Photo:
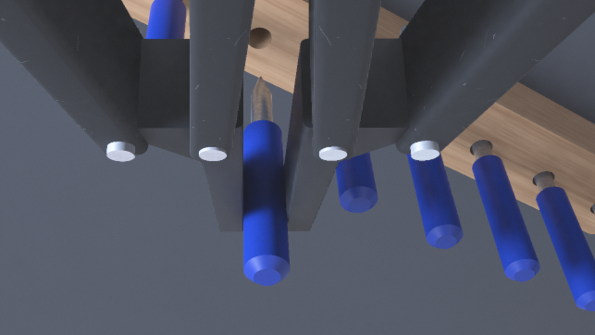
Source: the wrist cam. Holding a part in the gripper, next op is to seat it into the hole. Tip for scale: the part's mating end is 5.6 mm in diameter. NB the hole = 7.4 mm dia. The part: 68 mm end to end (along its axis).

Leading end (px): [260, 77]
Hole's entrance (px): [259, 38]
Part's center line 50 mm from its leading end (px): [265, 214]
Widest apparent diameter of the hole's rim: 26 px
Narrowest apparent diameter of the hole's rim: 21 px
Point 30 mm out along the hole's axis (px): [261, 104]
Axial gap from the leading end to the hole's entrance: 20 mm
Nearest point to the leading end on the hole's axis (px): [260, 79]
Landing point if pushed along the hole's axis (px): [259, 36]
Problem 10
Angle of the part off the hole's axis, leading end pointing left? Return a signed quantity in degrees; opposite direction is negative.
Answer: 0
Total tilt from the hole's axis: 0°
